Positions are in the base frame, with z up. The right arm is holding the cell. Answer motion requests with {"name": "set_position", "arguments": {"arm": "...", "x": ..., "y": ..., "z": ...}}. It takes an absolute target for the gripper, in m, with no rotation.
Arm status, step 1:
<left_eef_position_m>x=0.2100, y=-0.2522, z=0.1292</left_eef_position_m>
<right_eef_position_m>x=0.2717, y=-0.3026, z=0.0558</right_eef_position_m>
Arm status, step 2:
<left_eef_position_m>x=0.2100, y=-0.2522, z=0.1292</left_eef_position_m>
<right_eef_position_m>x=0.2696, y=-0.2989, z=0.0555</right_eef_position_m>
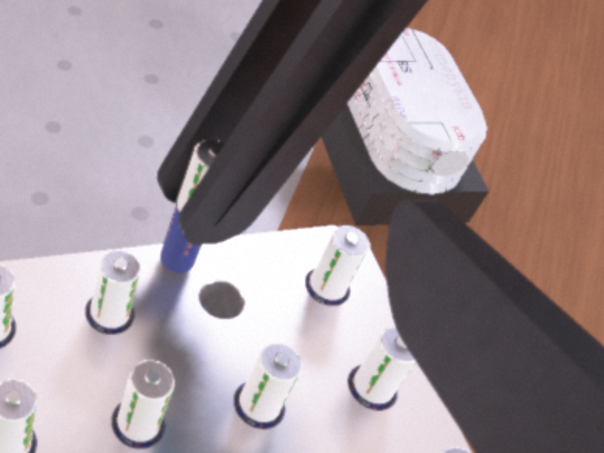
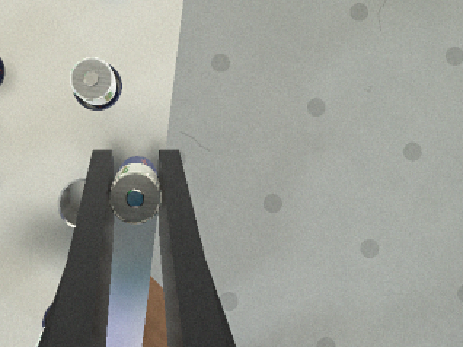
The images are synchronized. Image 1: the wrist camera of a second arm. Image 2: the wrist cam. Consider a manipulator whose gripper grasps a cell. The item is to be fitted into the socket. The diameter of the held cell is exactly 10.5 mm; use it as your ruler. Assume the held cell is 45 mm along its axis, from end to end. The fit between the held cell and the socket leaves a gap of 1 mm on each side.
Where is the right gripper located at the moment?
x=0.2696, y=-0.2989, z=0.0555
